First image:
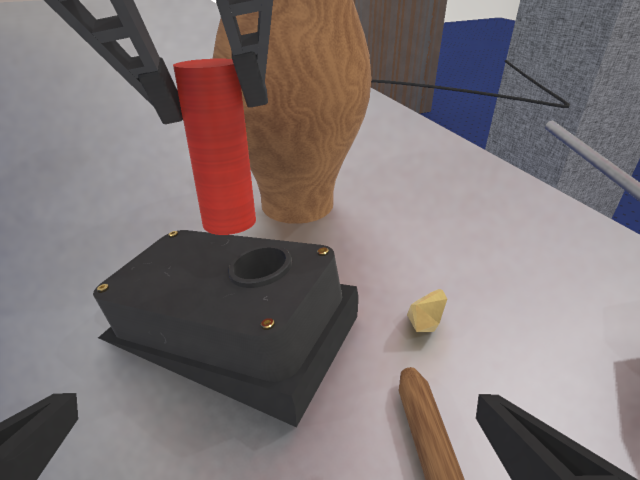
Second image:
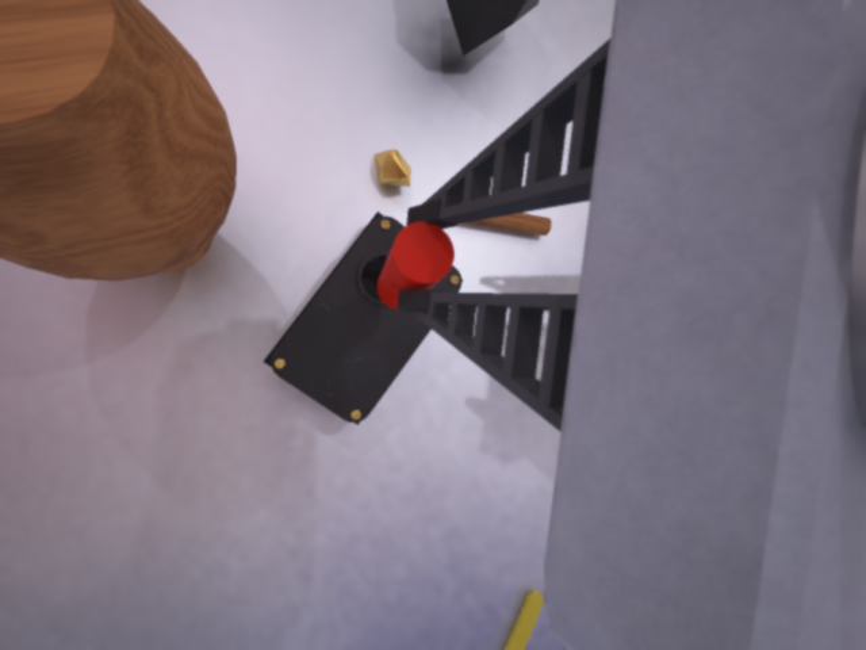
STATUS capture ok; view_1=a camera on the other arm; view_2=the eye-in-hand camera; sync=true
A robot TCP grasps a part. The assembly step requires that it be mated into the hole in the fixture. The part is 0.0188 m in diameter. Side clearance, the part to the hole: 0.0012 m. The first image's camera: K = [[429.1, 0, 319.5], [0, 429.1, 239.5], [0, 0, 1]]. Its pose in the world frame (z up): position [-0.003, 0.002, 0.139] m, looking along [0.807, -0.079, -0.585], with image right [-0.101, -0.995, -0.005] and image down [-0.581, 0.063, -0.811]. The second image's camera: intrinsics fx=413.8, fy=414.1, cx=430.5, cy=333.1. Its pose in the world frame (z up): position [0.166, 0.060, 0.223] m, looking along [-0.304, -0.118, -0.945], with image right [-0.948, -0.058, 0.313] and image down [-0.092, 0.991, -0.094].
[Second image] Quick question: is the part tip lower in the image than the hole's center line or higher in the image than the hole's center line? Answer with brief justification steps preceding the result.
Tip at (399, 287), hole at (384, 278)
Gap along the axis ≈ 22.2 mm
Pushed straight in, it lands at (393, 290)
Its miss has a component of 11.9 px toward the bottom of the picture
Scale that way ≈ 2.12 px/mm
Offset = 11.9 / 2.12 = 5.6 mm
So: Lower
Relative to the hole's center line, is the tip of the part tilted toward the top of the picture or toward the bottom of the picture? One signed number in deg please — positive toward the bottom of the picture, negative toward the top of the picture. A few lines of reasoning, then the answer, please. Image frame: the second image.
Tip at (399, 287)
50 mm back along its center line: (422, 254)
If it were straight, that would be at (421, 278)
The difference has a component of 24.3 px toward the top of the picture
At about 3.29 px/mm, that's 24.3 / 3.29 = 7.4 mm
Its back end leans asin(7.4 / 50) = 9° that way, so its tip points toward the bottom of the picture
So: 9
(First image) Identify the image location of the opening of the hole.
(259, 262)
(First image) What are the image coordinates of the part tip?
(229, 222)
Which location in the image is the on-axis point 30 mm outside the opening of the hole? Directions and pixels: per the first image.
(238, 194)
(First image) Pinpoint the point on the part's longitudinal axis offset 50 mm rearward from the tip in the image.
(207, 73)
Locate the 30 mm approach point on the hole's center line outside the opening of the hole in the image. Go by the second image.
(391, 272)
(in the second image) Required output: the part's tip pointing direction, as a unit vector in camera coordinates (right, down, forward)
[-0.22, 0.09, 0.97]
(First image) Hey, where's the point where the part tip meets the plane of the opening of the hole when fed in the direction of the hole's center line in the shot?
(245, 272)
